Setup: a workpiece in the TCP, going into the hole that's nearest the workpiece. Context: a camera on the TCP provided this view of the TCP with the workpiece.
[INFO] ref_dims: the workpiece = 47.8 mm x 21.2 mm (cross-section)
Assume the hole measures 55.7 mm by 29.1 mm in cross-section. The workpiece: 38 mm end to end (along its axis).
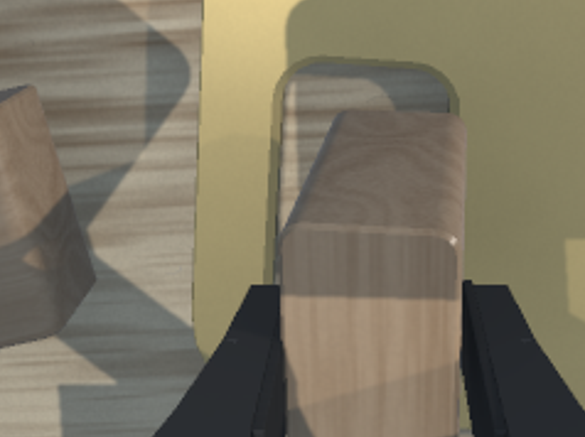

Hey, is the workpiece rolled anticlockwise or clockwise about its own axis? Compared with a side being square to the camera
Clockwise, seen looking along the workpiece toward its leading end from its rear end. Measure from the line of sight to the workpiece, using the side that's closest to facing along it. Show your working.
Across its leading end, its midline runs from (338, 244) to (460, 250)
Square to the camera, that would run from (339, 235) to (459, 259)
So it's rolled about 9° anticlockwise
Final answer: anticlockwise
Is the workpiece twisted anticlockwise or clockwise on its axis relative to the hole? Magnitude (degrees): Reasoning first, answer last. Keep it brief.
Across its leading end, its midline runs from (338, 244) to (460, 250)
Matched to the hole, that would run from (338, 240) to (460, 254)
So it's rolled about 4° anticlockwise
Final answer: anticlockwise, 4 degrees
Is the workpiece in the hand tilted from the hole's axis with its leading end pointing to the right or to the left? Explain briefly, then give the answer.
Leading end at (398, 247)
30 mm back along its center line: (377, 363)
If it were straight, that would be at (404, 346)
The difference has a component of 26.2 px to the left
At about 7.75 px/mm, that's 26.2 / 7.75 = 3.4 mm
Its rear end leans asin(3.4 / 30) = 7° that way, so its leading end points to the right
Final answer: right
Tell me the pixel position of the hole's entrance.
(357, 222)
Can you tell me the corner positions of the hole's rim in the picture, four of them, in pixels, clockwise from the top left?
(283, 61), (454, 73), (427, 371), (267, 361)
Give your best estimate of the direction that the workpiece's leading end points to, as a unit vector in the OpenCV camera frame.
[0.11, -0.26, 0.96]
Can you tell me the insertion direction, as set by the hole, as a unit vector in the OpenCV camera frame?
[0.00, -0.18, 0.98]
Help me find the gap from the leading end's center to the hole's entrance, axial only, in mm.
10.0 mm
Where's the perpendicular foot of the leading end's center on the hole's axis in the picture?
(356, 246)
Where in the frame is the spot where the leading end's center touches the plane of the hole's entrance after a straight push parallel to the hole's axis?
(397, 222)
